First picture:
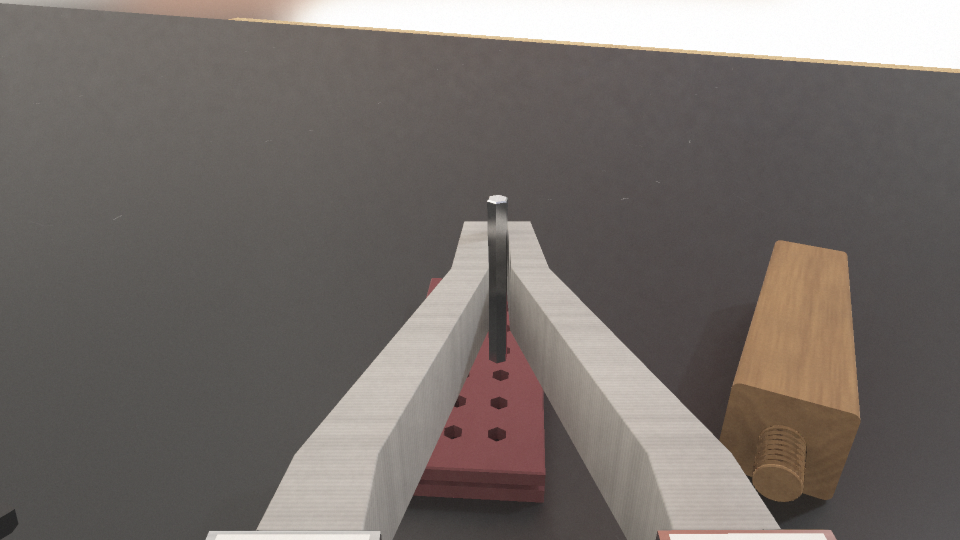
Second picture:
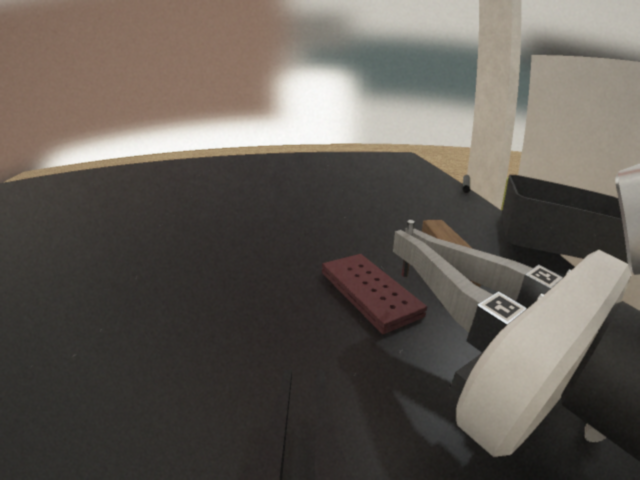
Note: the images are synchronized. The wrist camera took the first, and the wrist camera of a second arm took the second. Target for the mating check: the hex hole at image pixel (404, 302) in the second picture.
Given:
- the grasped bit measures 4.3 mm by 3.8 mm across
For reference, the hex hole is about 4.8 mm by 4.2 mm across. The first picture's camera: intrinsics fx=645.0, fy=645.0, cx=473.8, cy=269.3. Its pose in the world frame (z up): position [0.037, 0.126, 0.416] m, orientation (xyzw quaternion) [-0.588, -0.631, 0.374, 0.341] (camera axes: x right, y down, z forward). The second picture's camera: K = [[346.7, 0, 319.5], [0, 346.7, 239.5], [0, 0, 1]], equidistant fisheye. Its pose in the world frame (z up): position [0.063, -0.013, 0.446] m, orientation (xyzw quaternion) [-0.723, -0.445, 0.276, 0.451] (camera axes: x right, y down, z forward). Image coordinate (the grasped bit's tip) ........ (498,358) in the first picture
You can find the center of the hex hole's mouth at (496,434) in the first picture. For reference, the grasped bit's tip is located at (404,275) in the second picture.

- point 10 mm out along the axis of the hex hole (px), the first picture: (497,401)
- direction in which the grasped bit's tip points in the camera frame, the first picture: [0.02, 0.88, 0.48]
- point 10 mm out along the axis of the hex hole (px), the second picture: (406,290)
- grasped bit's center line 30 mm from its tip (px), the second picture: (409,234)
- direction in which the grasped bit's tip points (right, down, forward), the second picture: [0.01, 0.90, 0.44]
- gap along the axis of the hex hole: 19.0 mm
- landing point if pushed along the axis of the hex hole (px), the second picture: (401,299)
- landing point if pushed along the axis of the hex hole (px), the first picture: (497,422)

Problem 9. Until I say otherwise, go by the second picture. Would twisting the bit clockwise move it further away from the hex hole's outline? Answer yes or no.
Yes

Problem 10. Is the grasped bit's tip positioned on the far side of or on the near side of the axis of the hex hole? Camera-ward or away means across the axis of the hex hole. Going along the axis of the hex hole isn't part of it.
far side

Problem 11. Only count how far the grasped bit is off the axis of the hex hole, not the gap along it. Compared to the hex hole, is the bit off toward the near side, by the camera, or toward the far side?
Toward the far side, 2.7 mm.

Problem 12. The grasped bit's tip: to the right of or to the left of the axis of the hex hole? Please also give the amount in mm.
left, 2.7 mm

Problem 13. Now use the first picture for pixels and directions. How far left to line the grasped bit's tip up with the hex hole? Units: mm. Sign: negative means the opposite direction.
0.1

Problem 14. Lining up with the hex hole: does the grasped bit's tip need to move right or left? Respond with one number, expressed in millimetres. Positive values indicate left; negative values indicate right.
0.1

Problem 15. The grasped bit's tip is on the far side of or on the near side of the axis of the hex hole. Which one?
far side

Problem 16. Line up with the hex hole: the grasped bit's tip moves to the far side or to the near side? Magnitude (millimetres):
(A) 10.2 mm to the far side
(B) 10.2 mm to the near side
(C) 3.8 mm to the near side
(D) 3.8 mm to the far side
C
